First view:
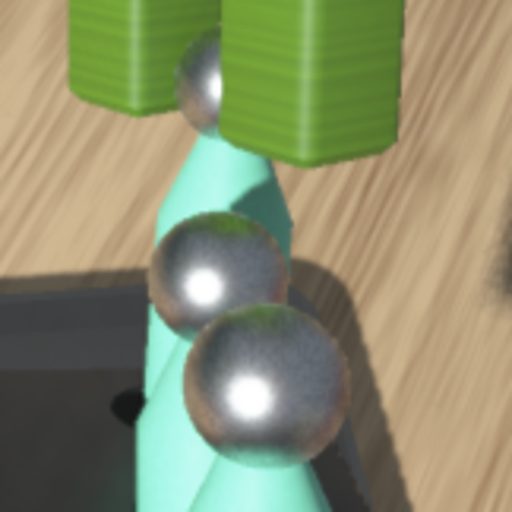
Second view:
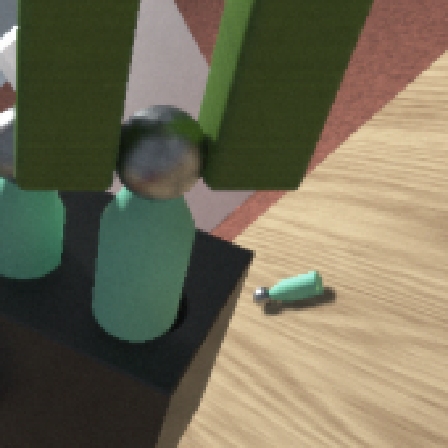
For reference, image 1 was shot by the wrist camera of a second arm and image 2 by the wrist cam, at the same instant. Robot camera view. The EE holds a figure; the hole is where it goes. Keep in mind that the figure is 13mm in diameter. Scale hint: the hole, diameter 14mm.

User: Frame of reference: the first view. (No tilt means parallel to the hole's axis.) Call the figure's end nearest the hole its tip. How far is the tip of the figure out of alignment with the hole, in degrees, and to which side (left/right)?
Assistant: 3.4 degrees, left
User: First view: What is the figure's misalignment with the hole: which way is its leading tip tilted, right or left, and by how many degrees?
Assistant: Left, 3.4 degrees
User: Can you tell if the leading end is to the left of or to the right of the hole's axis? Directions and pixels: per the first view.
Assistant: right
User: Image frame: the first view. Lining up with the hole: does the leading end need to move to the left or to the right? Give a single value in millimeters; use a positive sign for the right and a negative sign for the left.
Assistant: -3
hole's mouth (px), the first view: (179, 407)
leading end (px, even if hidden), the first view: (209, 400)
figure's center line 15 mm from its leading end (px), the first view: (221, 259)
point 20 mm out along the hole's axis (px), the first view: (182, 219)
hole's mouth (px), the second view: (144, 302)
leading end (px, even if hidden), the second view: (134, 308)
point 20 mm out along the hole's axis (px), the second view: (165, 212)
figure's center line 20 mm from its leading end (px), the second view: (148, 222)
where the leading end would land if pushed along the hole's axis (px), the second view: (133, 312)
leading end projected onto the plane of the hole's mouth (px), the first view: (208, 409)
